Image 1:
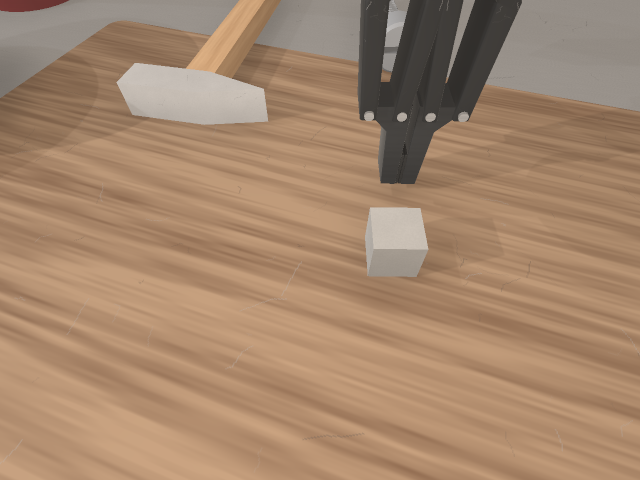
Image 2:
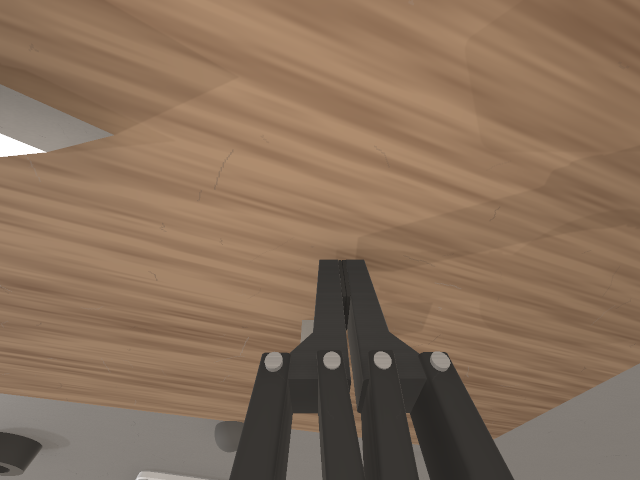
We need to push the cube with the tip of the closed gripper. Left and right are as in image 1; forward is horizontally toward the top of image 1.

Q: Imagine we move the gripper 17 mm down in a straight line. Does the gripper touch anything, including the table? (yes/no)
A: yes
